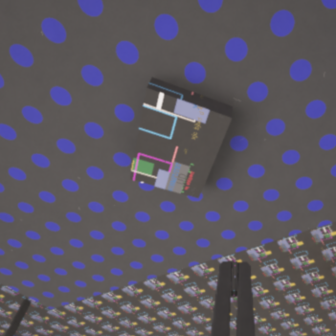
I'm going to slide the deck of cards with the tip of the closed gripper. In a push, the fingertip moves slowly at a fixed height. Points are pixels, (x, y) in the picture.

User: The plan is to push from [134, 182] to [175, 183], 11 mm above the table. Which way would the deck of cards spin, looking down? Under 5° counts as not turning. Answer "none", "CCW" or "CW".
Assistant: CCW
